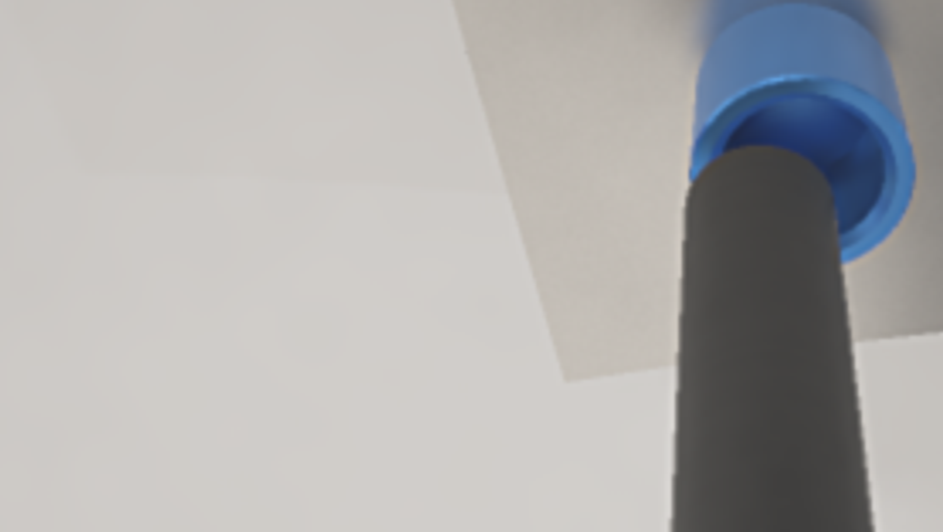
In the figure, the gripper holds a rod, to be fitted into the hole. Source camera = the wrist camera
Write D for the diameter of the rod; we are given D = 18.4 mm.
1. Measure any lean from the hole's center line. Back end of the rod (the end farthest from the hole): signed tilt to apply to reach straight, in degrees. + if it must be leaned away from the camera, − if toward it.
-2°
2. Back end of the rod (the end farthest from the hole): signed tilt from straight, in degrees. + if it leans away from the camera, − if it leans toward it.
2°
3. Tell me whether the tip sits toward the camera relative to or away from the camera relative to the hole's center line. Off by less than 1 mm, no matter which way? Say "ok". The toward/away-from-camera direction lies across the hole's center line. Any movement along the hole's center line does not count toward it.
Toward
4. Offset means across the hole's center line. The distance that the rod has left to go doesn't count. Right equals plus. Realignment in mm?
5.6 mm
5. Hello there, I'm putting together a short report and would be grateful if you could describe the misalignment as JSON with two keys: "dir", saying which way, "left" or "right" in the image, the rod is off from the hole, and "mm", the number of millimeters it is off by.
{"dir": "left", "mm": 5.6}
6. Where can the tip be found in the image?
(759, 210)
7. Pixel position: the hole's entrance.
(802, 178)
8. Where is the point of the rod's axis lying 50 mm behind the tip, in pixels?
(769, 470)
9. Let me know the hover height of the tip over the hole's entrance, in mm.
12.5 mm
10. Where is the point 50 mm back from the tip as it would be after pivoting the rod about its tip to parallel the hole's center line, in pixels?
(764, 457)
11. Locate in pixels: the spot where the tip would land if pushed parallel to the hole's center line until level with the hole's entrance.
(758, 167)
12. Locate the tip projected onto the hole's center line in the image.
(806, 221)
